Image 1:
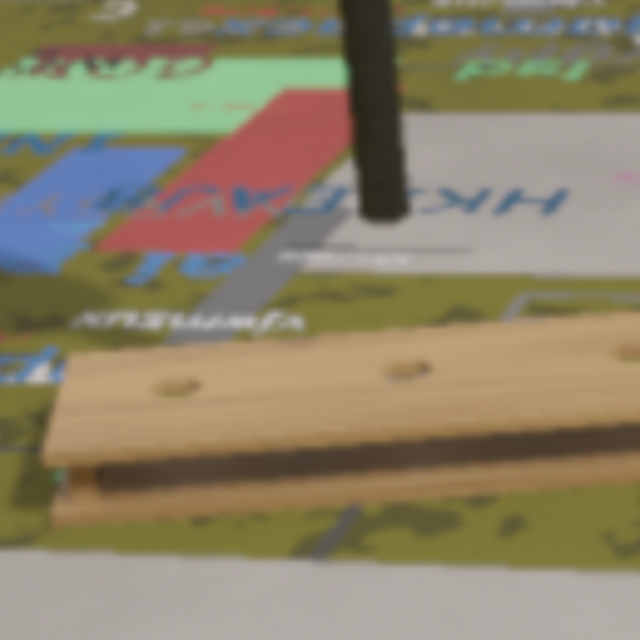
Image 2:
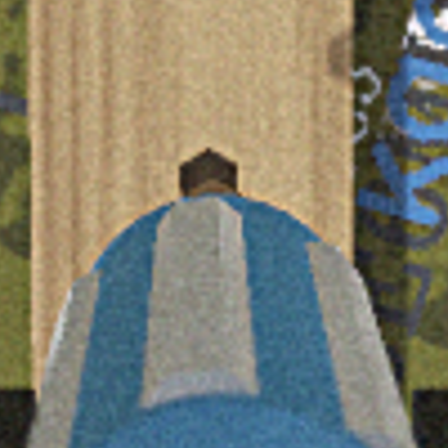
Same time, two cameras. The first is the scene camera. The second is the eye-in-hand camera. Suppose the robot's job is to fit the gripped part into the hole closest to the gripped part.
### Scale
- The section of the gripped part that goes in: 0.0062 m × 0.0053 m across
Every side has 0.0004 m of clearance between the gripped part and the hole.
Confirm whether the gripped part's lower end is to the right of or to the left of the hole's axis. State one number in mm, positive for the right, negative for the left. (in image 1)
-0.8

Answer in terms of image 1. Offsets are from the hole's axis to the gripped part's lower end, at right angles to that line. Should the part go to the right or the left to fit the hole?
It should go to the right.

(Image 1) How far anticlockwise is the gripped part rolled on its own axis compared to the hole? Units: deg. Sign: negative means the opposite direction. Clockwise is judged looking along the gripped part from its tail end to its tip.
0

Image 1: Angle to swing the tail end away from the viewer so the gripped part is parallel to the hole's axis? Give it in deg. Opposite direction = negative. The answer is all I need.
2

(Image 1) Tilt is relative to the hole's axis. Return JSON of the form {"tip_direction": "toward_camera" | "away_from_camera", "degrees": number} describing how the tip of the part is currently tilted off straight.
{"tip_direction": "away_from_camera", "degrees": 2}

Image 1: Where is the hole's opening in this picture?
[405, 370]

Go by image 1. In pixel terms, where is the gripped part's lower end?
[385, 219]

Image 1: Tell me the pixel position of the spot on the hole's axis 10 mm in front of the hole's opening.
[398, 289]

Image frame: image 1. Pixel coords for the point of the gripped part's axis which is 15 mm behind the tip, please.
[373, 93]

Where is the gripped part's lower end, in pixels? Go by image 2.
[213, 208]

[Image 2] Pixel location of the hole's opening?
[209, 180]

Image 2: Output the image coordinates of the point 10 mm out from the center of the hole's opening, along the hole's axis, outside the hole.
[213, 199]

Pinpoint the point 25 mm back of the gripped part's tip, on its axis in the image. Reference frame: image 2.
[215, 265]

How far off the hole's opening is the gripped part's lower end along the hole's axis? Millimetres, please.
18.7 mm

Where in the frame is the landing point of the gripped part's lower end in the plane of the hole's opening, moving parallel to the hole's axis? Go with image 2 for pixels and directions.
[204, 173]

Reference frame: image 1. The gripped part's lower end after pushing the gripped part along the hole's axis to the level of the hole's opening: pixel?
[399, 372]

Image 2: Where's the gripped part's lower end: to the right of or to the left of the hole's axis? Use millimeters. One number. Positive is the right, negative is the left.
-0.5

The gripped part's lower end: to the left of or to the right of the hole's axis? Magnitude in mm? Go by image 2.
left, 0.5 mm
